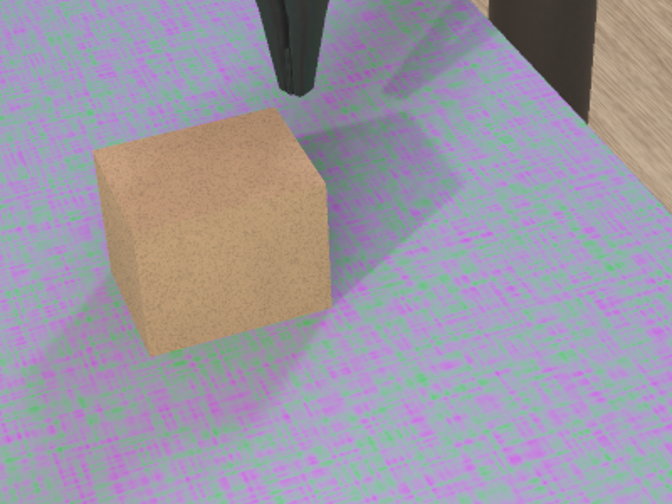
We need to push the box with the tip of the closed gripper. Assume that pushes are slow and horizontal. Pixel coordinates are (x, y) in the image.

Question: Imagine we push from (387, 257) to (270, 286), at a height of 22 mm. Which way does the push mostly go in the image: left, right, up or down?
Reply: left

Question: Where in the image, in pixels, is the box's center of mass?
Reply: (213, 229)

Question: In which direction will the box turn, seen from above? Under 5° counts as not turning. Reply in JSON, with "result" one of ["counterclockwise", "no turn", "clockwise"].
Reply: {"result": "clockwise"}
